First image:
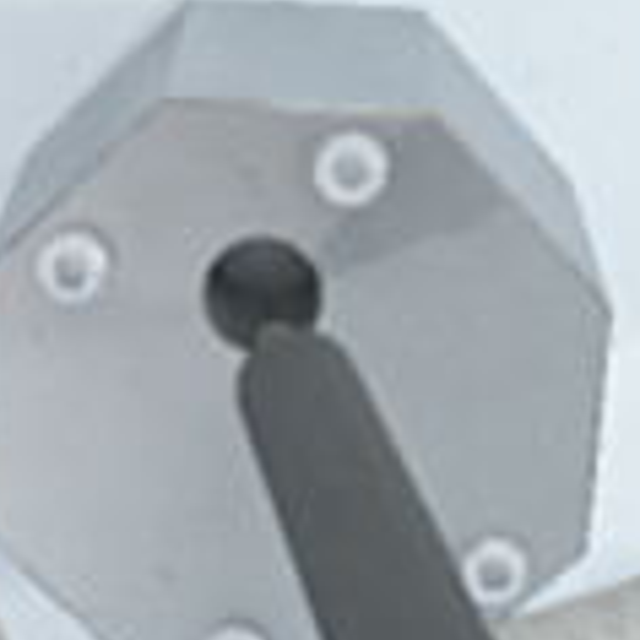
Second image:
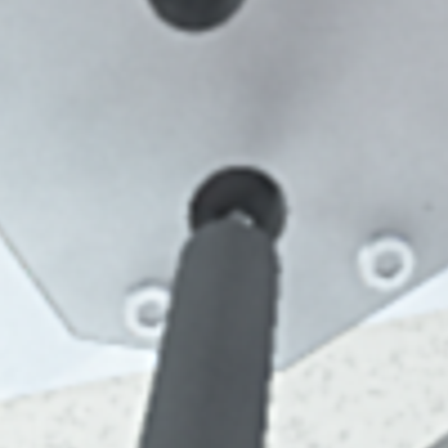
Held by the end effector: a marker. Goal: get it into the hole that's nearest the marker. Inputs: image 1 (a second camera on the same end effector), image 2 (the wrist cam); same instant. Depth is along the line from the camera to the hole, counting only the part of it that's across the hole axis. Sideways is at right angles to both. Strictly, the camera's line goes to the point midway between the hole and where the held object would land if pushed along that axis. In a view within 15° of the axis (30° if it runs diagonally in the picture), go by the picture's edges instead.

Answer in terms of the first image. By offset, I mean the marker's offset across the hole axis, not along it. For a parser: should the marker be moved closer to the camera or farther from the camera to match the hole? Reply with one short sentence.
It should be moved closer to the camera.
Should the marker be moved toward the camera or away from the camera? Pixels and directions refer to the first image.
toward the camera
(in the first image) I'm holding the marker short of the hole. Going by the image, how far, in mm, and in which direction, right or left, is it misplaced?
0.9 mm, right
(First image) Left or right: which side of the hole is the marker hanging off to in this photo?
right
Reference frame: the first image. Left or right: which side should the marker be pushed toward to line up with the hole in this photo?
left
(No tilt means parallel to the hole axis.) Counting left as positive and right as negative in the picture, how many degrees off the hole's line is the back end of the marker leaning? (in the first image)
-8°
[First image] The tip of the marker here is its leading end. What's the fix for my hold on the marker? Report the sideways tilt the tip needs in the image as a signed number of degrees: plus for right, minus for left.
8°
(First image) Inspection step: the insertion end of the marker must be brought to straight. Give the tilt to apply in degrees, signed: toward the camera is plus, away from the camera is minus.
2°
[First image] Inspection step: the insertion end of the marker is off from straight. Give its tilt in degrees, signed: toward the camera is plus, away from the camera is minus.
-2°
